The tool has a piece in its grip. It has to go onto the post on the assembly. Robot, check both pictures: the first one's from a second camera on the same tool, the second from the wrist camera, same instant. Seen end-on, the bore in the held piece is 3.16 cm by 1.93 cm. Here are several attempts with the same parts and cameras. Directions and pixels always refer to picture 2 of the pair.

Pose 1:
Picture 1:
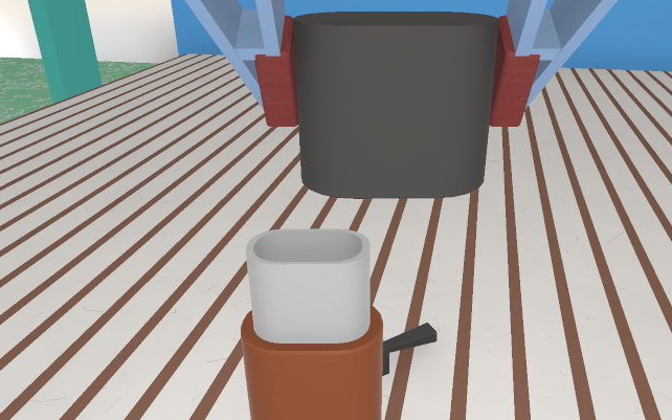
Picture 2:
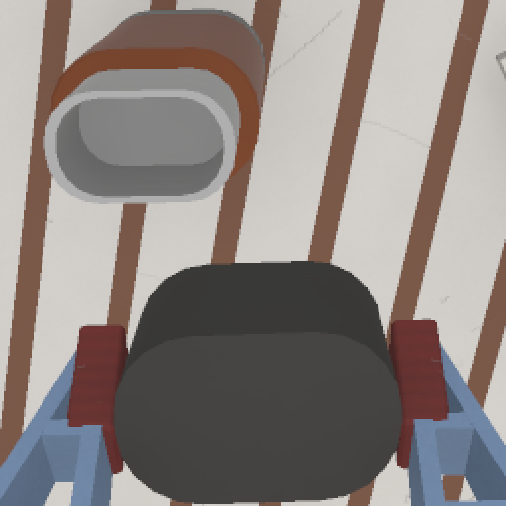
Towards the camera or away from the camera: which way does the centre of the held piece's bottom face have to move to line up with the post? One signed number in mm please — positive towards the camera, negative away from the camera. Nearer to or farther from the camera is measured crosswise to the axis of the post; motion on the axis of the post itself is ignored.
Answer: +16
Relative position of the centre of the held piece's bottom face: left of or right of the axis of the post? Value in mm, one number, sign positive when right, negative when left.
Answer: +24
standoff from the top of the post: 27 mm

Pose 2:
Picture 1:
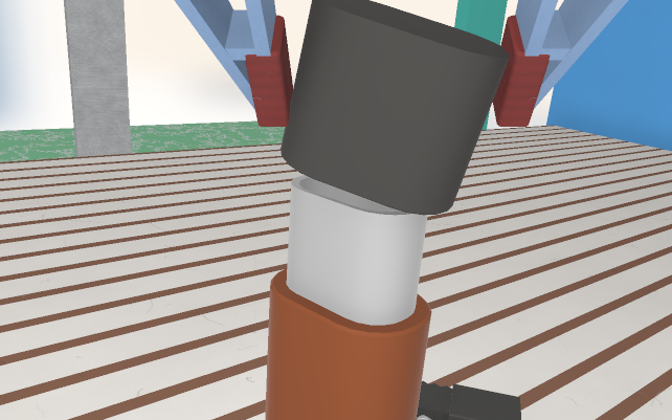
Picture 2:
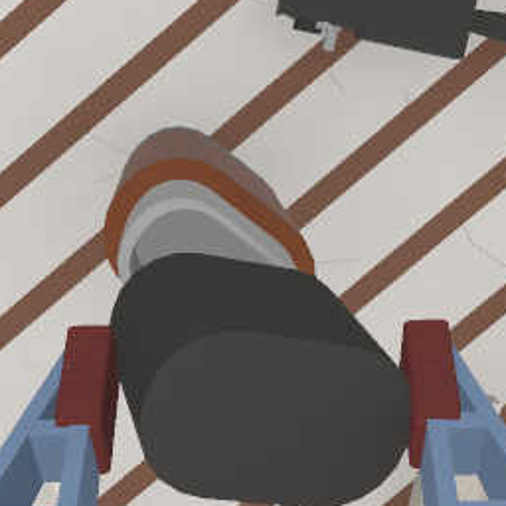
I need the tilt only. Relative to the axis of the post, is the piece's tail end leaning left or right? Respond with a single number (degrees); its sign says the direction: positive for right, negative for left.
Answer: +10
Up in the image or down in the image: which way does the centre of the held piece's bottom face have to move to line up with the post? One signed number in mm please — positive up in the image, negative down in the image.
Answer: +6
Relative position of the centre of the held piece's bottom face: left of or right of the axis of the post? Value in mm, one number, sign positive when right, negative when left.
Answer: +2
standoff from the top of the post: 5 mm

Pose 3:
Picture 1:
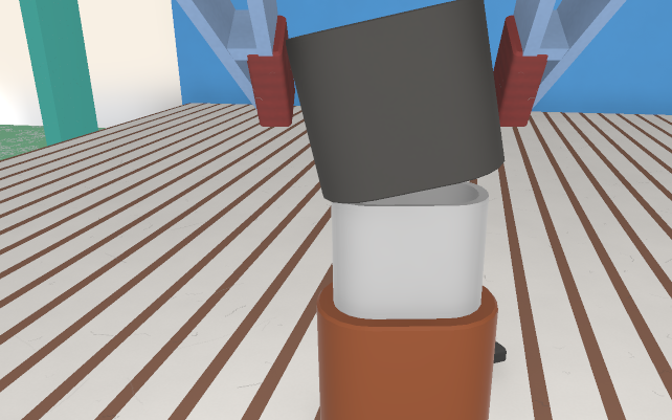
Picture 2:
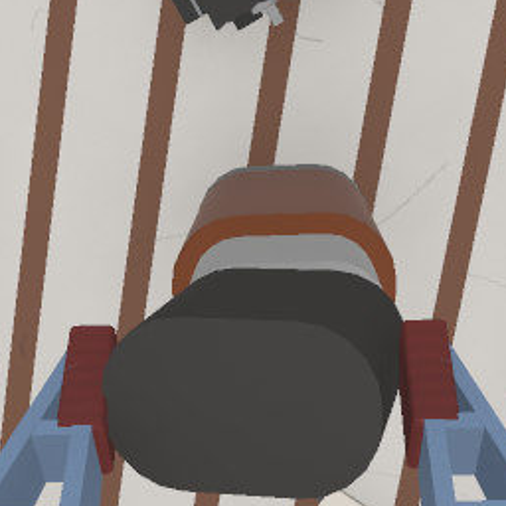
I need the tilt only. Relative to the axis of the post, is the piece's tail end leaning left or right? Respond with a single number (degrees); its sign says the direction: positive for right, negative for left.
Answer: -12
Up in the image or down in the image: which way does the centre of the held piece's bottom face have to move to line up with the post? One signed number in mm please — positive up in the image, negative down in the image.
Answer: +2
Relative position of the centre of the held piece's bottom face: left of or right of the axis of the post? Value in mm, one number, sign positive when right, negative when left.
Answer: 0
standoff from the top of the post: 4 mm

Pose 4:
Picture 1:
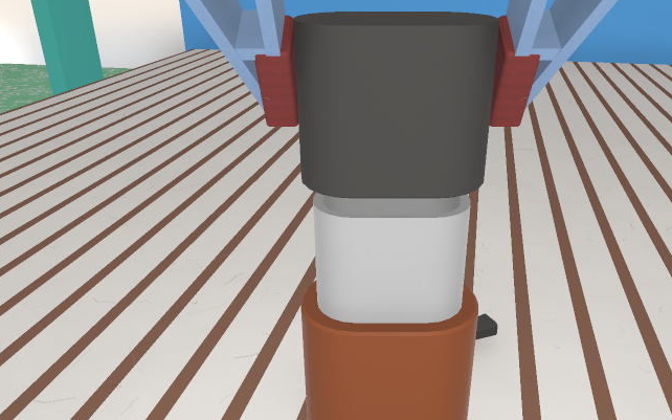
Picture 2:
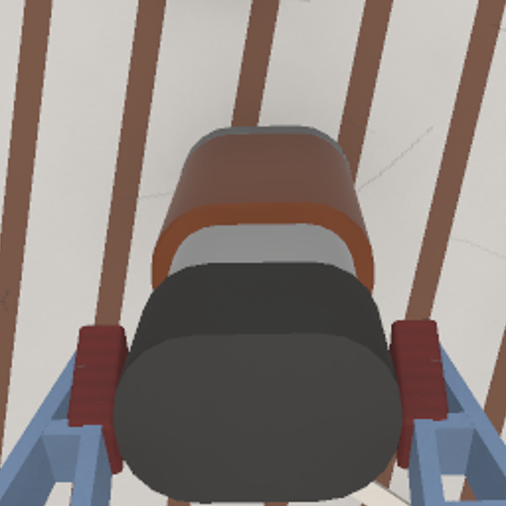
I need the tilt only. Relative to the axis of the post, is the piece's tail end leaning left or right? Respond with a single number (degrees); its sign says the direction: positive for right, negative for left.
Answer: 0
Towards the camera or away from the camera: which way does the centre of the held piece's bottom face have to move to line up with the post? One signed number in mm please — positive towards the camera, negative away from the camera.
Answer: 0
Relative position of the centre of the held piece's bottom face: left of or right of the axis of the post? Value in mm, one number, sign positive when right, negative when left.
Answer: 0
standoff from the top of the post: 5 mm

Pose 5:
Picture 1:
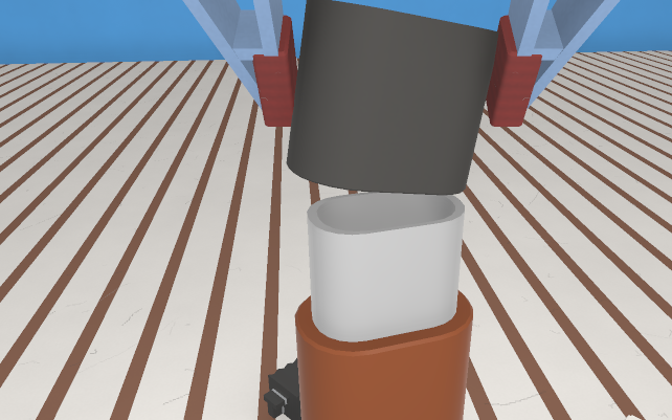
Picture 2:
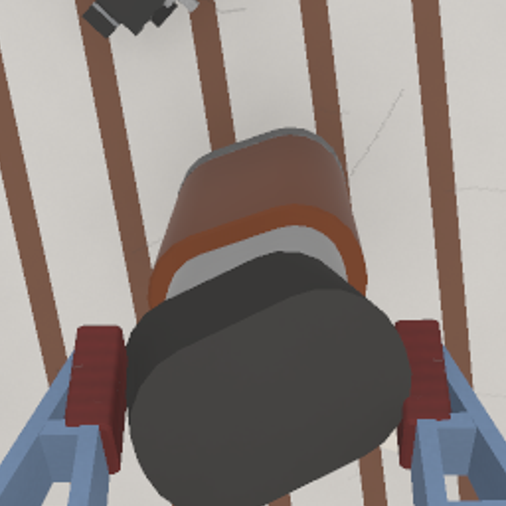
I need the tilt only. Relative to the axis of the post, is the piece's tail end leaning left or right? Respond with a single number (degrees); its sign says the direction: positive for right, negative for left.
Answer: +9
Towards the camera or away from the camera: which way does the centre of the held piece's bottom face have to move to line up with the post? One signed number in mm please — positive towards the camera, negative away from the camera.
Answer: -1
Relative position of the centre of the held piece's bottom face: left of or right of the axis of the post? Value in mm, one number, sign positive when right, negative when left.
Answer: -2
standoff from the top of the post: 6 mm

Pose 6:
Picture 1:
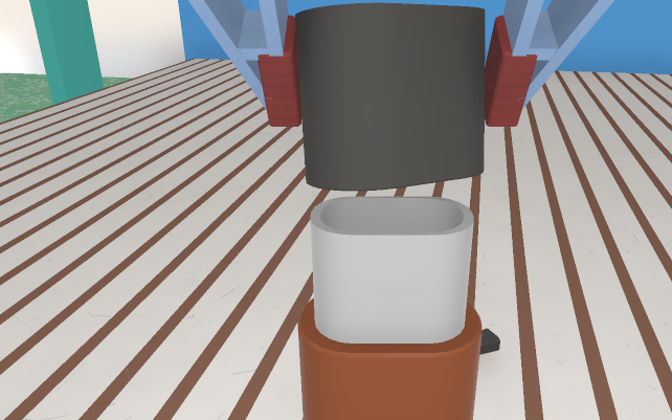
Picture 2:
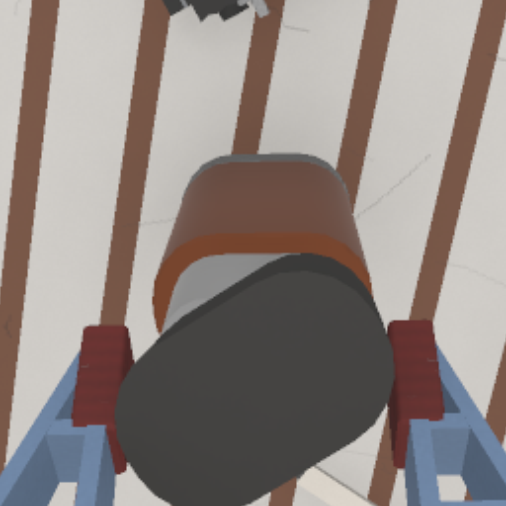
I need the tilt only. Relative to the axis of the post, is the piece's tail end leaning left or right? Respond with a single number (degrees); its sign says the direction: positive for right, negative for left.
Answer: -3
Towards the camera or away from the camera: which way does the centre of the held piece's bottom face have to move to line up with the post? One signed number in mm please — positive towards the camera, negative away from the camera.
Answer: -2
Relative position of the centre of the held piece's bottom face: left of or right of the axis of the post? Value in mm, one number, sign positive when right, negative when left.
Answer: +1
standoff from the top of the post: 7 mm
